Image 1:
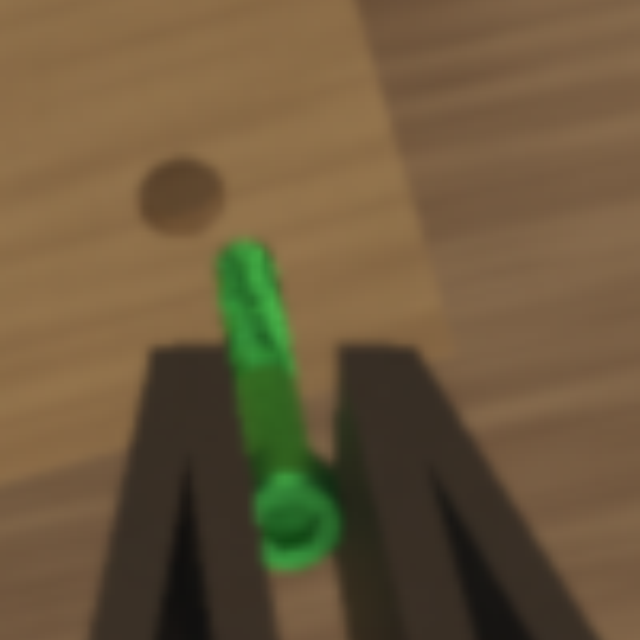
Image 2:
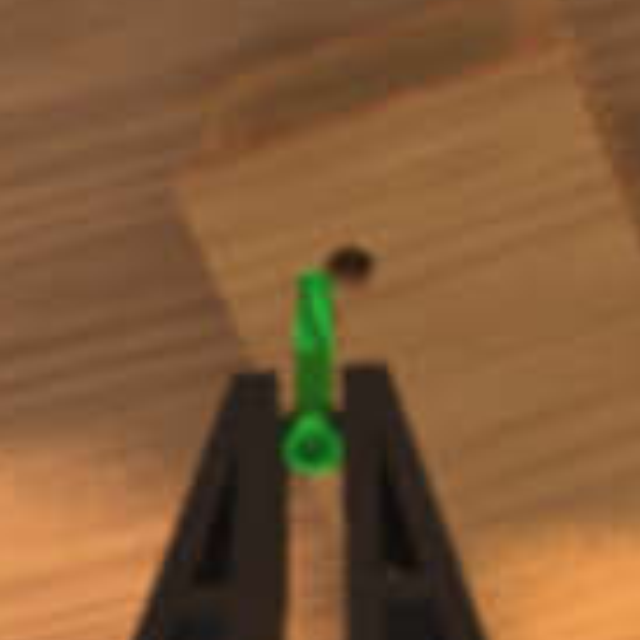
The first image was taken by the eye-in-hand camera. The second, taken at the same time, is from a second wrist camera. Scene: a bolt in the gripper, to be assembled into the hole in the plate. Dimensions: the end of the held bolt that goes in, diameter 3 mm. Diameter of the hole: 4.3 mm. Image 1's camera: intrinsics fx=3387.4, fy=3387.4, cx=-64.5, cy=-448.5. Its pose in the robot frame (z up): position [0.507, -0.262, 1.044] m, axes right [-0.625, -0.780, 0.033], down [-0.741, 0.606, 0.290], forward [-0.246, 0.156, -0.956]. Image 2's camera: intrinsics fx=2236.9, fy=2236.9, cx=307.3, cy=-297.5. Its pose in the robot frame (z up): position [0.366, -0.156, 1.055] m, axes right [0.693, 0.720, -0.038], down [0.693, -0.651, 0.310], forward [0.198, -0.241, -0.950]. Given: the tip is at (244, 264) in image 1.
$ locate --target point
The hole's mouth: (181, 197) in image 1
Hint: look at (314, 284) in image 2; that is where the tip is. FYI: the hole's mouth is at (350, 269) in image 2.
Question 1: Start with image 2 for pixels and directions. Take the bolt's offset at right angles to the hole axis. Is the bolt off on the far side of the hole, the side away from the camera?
No

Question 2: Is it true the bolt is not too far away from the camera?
Yes

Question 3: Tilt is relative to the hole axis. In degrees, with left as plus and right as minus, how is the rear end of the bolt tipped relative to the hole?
-2°

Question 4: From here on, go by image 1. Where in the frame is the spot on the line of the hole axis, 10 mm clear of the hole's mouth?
(203, 302)

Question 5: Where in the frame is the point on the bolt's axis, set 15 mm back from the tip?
(274, 441)

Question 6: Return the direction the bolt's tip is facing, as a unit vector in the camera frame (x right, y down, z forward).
[0.00, -0.30, 0.95]

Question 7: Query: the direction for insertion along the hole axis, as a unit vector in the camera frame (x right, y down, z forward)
[-0.03, -0.29, 0.96]

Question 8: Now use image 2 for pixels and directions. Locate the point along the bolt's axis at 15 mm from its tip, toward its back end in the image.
(314, 396)

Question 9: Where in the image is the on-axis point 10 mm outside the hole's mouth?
(347, 341)

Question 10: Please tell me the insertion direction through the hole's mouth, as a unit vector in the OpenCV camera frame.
[0.04, -0.31, 0.95]

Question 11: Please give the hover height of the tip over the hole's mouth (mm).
4.1

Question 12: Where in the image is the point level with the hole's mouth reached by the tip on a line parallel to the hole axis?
(316, 256)

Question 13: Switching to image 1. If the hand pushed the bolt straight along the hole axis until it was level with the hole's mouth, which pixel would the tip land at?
(234, 223)

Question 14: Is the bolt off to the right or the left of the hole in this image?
The right

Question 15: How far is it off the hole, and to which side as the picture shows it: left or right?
2.2 mm to the right
